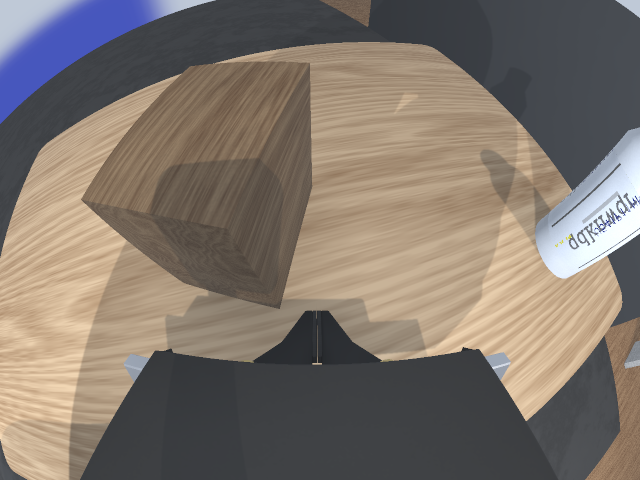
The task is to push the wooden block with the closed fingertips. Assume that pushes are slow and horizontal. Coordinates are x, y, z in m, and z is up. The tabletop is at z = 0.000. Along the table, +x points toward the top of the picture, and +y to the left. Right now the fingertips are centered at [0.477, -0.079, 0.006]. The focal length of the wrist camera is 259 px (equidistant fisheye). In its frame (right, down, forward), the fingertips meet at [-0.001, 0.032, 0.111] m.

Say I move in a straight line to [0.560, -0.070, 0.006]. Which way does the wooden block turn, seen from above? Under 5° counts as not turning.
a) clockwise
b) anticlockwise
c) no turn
b
